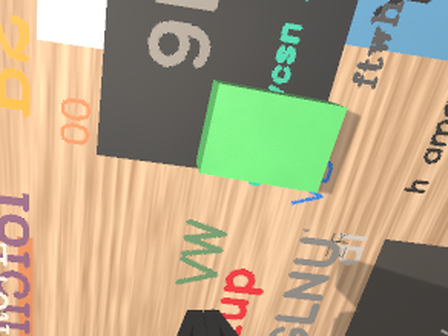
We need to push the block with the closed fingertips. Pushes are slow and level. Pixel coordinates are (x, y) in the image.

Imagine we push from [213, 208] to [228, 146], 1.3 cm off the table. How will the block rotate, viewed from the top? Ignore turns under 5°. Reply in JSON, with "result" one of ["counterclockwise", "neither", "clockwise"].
{"result": "clockwise"}
